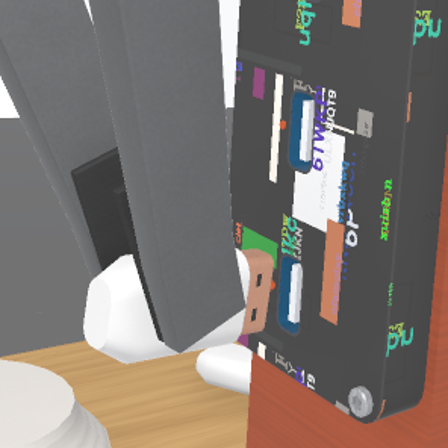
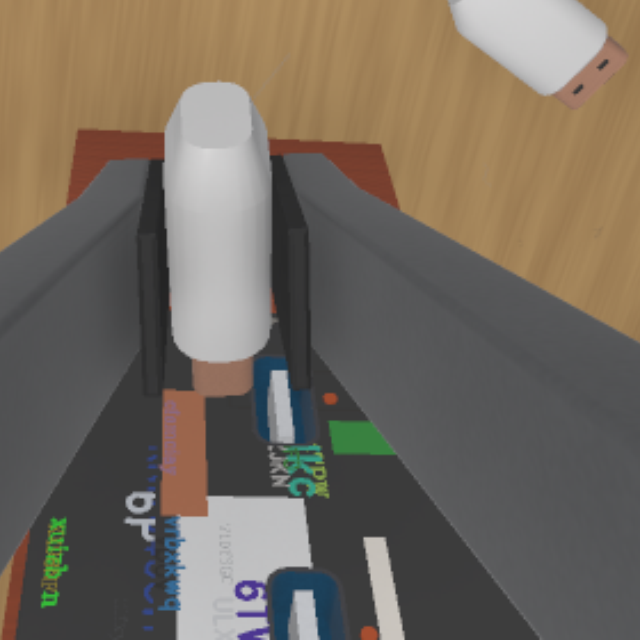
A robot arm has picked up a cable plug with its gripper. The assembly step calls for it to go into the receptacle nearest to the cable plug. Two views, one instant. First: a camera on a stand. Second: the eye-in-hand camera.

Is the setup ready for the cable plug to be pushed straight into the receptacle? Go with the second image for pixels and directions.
Not yet. Tilt the cable plug's rear end 5° to the right and 7° away from the viewer, pivoting on its tip. Shift the cable plug 9.3 mm to the right and 9.3 mm away from the viewer. Then guide it straight in.
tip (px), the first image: [258, 289]
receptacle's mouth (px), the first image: [290, 294]
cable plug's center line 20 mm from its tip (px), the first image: [178, 301]
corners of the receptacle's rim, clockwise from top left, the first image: [282, 253], [303, 264], [298, 336], [277, 324]
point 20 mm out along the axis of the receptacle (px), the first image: [213, 312]
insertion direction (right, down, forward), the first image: [0.74, -0.04, 0.67]
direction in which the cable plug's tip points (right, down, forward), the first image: [0.65, 0.05, 0.75]
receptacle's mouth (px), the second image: [283, 398]
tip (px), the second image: [221, 347]
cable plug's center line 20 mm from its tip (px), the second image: [218, 233]
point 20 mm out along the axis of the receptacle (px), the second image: [298, 288]
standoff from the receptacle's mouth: 16.2 mm
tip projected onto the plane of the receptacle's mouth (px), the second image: [211, 437]
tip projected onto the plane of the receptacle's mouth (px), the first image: [320, 276]
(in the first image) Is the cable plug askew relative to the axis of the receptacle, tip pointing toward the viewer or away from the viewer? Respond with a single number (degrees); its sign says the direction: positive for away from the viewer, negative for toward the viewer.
+8
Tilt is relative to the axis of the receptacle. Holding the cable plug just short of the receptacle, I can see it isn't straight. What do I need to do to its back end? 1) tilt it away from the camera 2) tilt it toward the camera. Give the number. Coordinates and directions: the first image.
1
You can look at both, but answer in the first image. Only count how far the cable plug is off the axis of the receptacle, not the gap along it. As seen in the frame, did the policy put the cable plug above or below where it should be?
Above
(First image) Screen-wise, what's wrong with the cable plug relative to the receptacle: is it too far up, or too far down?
It's too far up on the screen.
